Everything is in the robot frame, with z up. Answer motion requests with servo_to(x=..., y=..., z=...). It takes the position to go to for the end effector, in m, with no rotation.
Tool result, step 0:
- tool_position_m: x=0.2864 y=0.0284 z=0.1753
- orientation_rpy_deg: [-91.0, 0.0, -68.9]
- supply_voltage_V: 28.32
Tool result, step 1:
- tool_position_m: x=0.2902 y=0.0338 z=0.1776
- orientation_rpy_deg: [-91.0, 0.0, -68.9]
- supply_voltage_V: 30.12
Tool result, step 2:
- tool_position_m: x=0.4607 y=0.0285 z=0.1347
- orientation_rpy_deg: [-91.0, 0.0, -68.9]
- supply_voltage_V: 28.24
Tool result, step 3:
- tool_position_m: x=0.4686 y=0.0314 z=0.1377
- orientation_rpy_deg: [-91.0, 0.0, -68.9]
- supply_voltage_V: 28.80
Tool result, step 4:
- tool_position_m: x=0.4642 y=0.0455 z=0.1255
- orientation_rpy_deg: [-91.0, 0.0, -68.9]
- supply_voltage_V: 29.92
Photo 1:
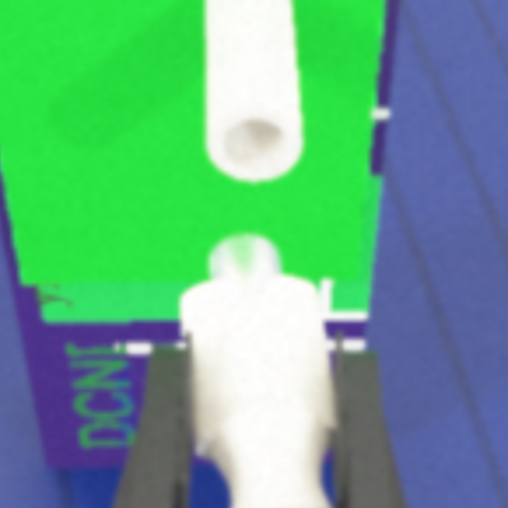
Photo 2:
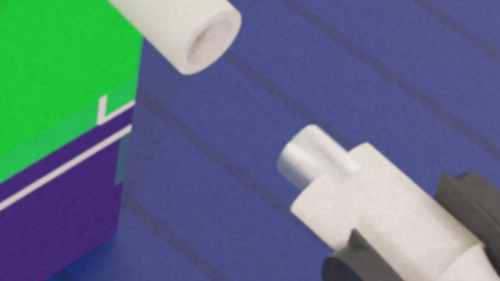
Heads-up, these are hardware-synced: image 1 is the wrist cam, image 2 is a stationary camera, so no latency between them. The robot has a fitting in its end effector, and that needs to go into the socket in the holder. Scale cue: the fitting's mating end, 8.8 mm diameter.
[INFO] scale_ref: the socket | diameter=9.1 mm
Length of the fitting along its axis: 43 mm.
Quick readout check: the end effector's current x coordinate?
0.4642
